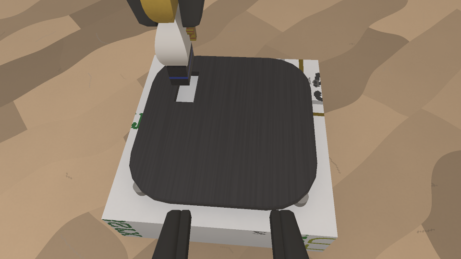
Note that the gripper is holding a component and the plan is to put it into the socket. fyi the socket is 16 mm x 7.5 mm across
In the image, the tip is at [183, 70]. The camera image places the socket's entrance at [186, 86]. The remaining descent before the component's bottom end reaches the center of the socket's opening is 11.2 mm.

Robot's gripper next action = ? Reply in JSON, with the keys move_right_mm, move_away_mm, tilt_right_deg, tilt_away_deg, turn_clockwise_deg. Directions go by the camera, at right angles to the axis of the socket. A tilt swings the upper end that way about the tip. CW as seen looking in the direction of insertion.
{"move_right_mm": 0.0, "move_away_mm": 3.0, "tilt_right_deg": 0, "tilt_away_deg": 0, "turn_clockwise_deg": 3}
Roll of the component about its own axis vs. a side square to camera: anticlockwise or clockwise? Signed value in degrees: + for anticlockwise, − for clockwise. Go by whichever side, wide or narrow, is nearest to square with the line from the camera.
-16
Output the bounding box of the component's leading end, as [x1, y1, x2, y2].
[172, 57, 193, 85]
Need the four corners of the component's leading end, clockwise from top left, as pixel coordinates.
[177, 57], [193, 57], [189, 85], [172, 85]
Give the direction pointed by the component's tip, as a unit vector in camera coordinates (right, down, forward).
[0.04, 0.55, 0.83]
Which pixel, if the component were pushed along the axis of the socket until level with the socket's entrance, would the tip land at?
[188, 91]
